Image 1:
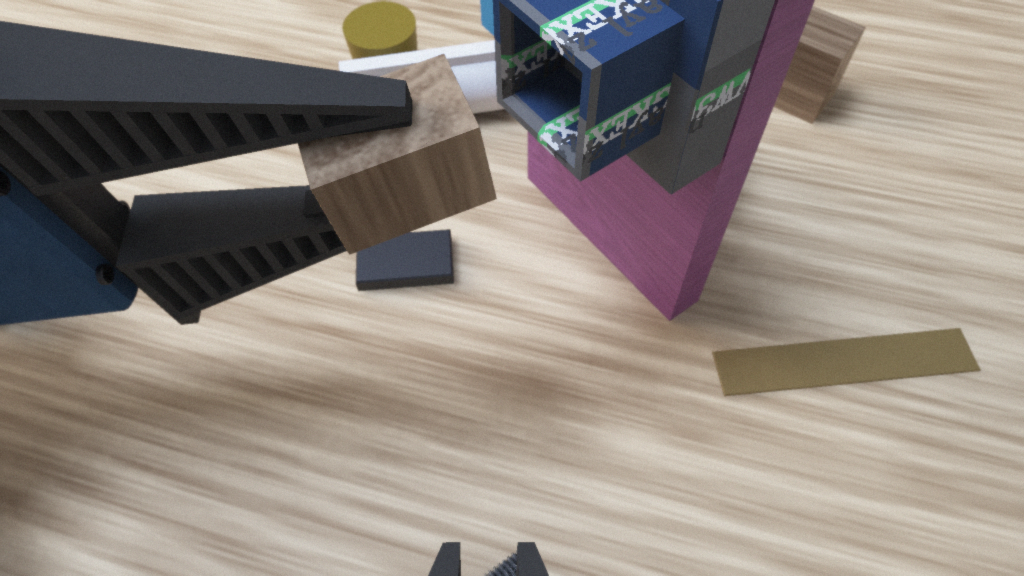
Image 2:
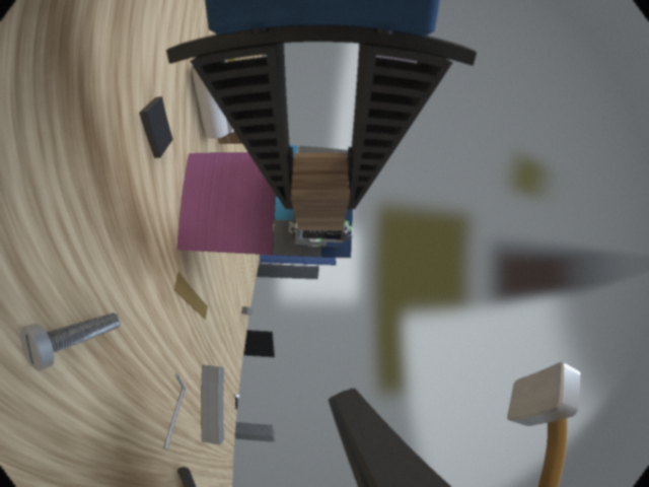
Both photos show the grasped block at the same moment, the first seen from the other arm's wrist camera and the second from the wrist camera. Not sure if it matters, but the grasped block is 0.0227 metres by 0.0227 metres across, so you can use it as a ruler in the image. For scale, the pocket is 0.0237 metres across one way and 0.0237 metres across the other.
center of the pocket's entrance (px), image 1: (538, 87)
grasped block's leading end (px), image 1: (471, 127)
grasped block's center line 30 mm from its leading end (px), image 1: (337, 177)
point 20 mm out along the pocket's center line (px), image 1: (460, 129)
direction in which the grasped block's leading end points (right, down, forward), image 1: [0.93, -0.36, 0.07]
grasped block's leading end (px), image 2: (320, 210)
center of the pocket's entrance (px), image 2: (323, 219)
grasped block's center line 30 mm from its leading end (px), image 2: (320, 179)
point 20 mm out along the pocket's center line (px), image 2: (327, 213)
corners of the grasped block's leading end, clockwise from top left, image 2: (299, 192), (340, 192), (342, 230), (298, 230)
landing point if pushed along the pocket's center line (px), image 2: (317, 215)
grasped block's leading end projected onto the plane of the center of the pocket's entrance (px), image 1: (531, 95)
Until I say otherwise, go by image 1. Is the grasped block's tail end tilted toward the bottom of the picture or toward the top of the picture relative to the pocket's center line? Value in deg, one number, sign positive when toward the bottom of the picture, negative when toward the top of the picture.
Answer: -8
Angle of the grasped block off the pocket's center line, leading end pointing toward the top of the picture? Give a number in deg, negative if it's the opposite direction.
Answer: -8
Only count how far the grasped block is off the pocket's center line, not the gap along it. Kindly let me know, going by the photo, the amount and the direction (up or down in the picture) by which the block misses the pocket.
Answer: Down, 1 mm
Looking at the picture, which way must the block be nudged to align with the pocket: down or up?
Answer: Up
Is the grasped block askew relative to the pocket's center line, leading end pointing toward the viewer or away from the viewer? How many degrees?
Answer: toward, 16°
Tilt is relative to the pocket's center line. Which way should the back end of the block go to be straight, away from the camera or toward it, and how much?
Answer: Toward the camera, 16 degrees.
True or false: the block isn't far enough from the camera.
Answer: False
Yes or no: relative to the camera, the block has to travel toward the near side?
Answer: Yes
